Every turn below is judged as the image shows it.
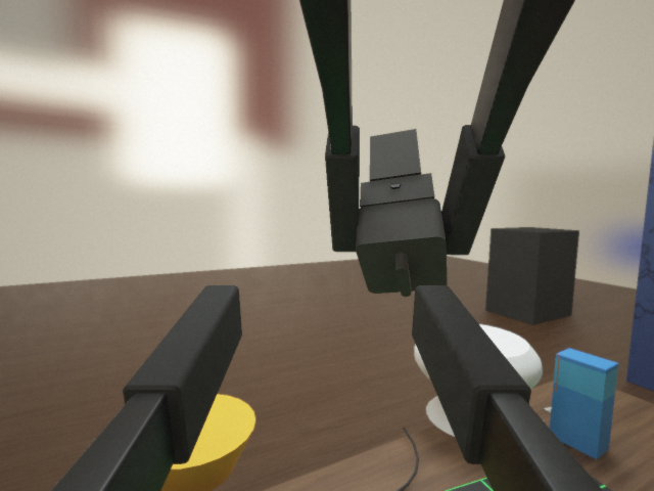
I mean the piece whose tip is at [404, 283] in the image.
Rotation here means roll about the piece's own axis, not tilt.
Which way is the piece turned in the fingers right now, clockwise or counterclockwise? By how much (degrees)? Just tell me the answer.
Counterclockwise, 11°
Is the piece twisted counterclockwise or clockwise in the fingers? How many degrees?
Counterclockwise, 11°
